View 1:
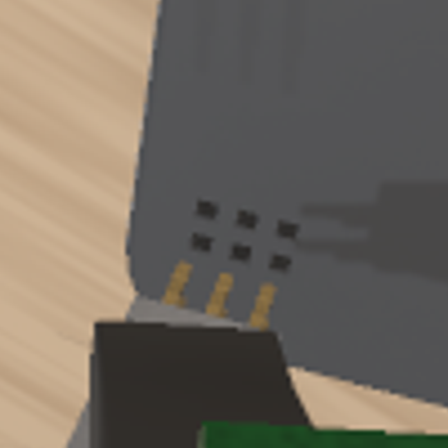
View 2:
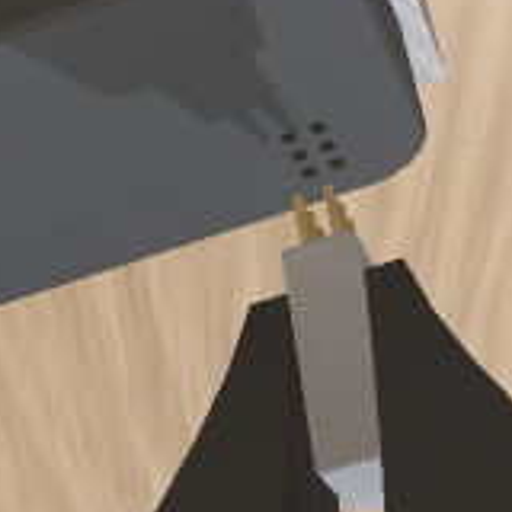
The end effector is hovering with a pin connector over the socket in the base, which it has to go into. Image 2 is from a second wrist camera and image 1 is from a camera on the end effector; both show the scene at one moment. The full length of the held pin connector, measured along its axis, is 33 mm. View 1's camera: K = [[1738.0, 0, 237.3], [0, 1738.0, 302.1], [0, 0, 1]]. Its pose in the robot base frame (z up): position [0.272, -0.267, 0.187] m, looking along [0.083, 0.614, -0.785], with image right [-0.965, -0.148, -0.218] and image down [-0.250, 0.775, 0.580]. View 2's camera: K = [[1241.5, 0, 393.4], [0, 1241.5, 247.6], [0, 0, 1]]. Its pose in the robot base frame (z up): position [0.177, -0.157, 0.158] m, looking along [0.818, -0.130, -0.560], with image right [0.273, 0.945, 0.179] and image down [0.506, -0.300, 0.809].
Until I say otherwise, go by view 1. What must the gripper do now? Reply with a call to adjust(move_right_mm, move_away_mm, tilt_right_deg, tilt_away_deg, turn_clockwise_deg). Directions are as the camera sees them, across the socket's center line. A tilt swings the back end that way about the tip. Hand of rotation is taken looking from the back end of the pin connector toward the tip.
adjust(-0.1, 0.0, 0, 0, 0)
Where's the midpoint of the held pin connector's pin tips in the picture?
[223, 295]
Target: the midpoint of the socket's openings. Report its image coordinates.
[244, 237]
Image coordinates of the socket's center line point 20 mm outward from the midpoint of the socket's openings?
[187, 383]
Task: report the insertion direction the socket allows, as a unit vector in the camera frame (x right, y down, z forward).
[0.22, -0.58, 0.79]
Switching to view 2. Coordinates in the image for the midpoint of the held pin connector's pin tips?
[323, 209]
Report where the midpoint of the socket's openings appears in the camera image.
[313, 151]
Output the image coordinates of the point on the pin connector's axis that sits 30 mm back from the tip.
[369, 454]
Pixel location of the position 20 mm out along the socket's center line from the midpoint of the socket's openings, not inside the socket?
[340, 296]
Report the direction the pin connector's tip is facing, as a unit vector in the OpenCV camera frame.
[-0.18, -0.81, 0.56]
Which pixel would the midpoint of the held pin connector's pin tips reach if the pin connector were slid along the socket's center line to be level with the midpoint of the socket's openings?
[312, 150]
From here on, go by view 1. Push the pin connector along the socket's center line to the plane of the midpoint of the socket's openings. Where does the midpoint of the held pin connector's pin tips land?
[245, 238]
